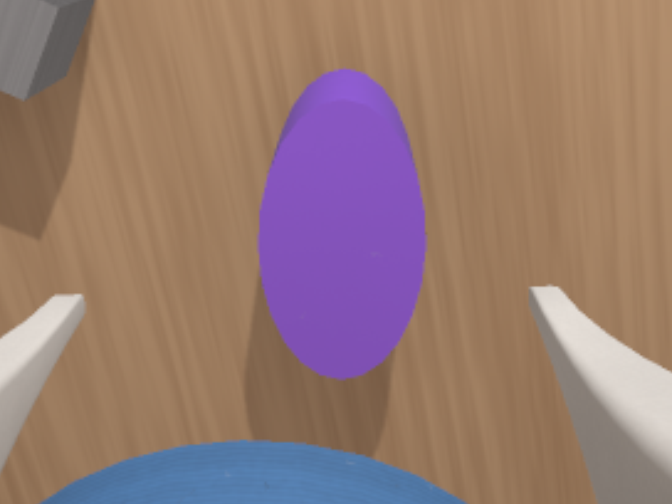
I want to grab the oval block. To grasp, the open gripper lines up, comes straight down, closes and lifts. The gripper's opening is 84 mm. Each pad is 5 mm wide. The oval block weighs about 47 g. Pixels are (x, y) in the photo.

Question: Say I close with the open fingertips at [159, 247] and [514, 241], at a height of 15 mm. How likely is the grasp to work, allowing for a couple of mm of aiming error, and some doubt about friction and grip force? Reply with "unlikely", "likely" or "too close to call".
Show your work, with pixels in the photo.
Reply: Way in: clear.
The fingers overlap it by 13 mm from their tips.
Width at the pads: 35 mm
Once gripped, the pads press on it about 5° from head-on.
Weight: about 47 g
Center of mass: [343, 219], 6 mm horizontally from the middle of where it's gripped
The pads can hold that.
Answer: likely
